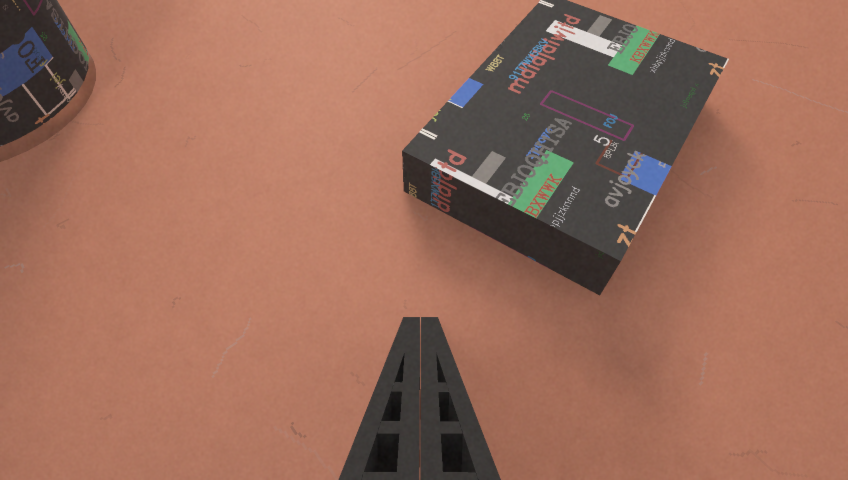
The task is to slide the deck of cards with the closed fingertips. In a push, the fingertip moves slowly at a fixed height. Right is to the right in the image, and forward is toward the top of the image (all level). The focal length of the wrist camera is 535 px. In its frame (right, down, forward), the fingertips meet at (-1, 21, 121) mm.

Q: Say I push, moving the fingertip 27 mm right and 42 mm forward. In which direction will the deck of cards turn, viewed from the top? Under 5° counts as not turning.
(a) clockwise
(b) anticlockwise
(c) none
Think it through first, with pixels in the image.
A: The push goes from (420, 334) to (521, 188).
In the image, it goes mostly up.
The center of mass is at (569, 123).
The push's line passes through the center of mass.
Pushing up, through the center of mass, slides it with almost no turn.
Answer: c
